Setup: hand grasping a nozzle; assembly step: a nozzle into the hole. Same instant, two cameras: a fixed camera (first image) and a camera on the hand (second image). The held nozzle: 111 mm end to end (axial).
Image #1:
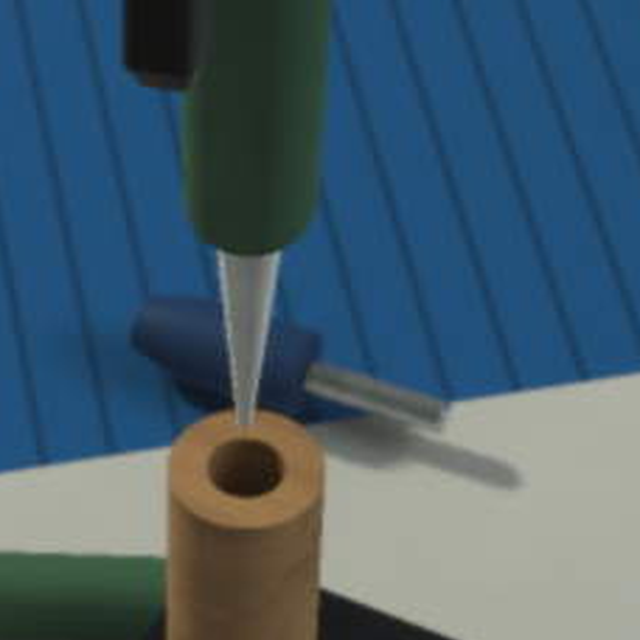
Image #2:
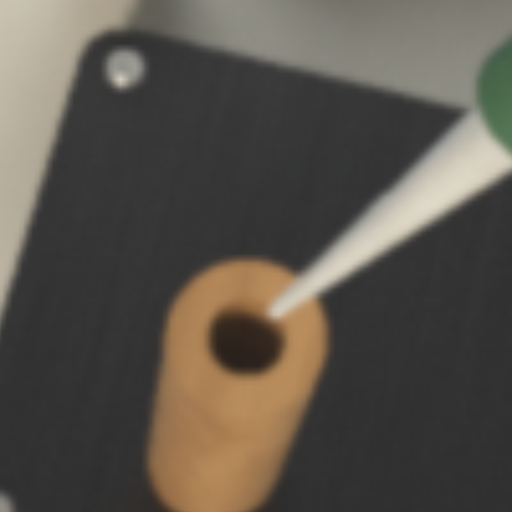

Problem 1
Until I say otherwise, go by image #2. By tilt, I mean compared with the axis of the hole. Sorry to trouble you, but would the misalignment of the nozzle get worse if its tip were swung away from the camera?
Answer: No
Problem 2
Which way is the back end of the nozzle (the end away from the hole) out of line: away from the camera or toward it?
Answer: Away from the camera
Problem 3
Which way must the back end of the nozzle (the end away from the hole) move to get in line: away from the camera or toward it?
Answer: Toward it
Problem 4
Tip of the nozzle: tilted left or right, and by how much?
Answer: Left by 17.8°
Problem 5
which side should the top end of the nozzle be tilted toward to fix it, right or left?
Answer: left
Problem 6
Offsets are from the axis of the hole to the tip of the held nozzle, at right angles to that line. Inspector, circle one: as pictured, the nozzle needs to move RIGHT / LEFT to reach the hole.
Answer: Left
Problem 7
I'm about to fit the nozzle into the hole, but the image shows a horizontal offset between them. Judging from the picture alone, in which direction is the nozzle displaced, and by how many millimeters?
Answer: Right, 1.7 mm.
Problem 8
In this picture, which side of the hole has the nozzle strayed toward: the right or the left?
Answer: It has strayed toward the right.
